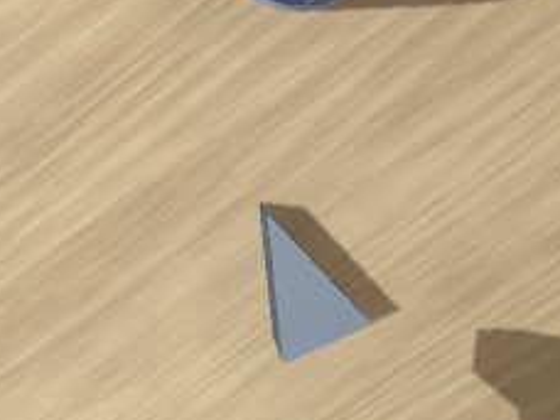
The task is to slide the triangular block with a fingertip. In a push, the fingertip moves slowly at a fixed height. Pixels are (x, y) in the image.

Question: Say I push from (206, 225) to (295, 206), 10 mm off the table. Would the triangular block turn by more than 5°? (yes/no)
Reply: yes
